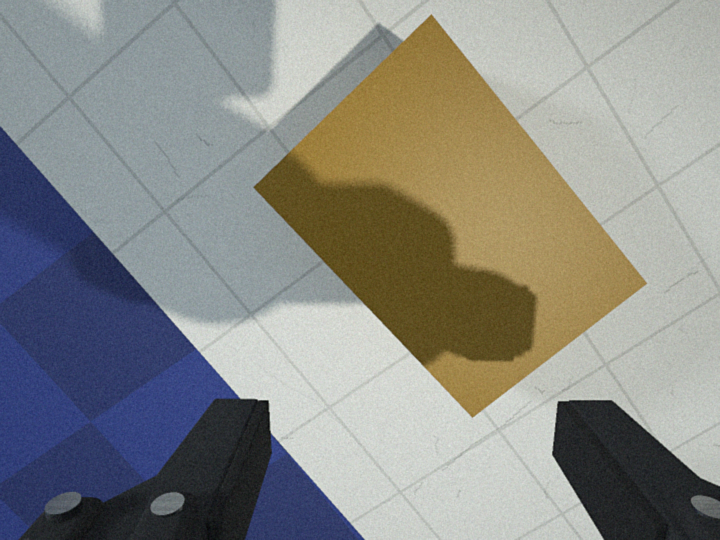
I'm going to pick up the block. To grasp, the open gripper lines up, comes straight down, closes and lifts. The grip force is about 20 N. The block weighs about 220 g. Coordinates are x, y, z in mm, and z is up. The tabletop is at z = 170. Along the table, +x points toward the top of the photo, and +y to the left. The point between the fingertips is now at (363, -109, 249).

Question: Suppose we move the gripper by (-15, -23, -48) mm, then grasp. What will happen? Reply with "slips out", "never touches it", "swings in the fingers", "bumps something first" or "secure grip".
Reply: slips out

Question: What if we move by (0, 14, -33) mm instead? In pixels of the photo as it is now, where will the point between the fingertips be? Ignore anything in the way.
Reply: (353, 362)

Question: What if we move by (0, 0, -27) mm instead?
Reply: (402, 370)

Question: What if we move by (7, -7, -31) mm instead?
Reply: (425, 342)

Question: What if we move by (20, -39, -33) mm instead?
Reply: (544, 296)
